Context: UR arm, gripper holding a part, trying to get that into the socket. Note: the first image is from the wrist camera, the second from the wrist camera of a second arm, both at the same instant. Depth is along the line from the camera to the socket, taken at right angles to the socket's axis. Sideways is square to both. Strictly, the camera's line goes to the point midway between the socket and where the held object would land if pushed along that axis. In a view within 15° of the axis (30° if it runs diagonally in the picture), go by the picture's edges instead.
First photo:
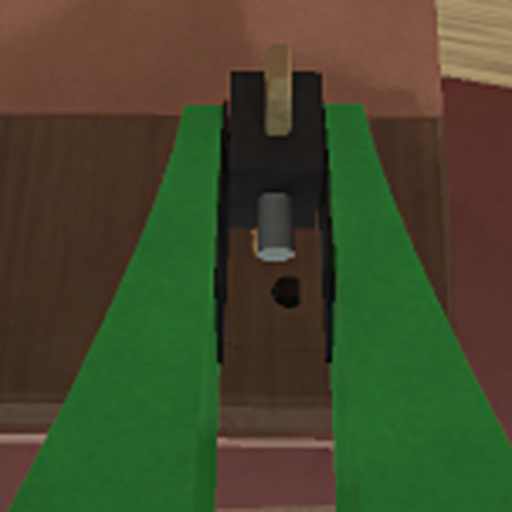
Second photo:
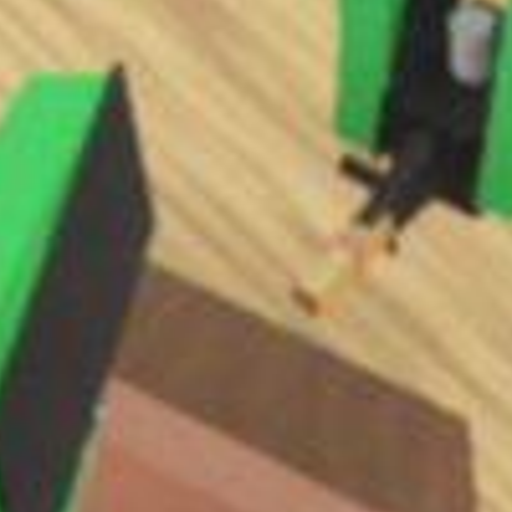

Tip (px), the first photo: x=267, y=245
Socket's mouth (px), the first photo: x=289, y=291
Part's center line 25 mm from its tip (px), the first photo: x=272, y=169
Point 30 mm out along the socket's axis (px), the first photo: x=290, y=210
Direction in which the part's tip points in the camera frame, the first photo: [-0.01, 0.47, 0.88]
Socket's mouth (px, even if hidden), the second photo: x=262, y=390
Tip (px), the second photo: x=308, y=302
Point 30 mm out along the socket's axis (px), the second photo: x=431, y=177
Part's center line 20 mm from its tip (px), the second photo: x=423, y=168
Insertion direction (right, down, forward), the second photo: [-0.48, 0.68, -0.56]
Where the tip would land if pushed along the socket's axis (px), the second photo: x=237, y=390
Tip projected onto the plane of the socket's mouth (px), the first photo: x=268, y=276
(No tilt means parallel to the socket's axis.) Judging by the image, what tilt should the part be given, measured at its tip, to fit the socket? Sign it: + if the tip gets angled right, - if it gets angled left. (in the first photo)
2°
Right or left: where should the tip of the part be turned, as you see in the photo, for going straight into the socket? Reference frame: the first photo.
right
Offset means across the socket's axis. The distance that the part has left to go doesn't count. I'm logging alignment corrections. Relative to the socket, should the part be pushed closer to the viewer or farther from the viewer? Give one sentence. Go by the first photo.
It should be pushed closer to the viewer.
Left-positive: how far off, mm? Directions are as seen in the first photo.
3.3 mm
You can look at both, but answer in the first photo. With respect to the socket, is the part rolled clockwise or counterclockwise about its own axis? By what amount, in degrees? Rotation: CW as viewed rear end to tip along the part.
Unclear from this view: probably between 18° clockwise and 11° counterclockwise. A closer look or another angle would help.
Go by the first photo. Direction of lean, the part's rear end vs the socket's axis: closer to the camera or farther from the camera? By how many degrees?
0°
